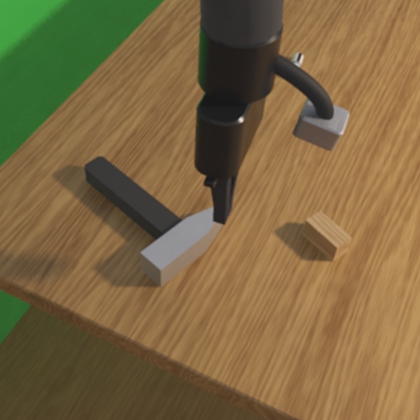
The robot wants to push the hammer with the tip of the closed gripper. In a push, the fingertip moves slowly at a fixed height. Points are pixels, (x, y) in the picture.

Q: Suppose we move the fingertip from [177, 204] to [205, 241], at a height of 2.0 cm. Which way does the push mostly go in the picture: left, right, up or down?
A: down

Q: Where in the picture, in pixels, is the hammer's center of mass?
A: [179, 240]

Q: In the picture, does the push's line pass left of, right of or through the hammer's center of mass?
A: Right of it

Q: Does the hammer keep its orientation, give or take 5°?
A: No
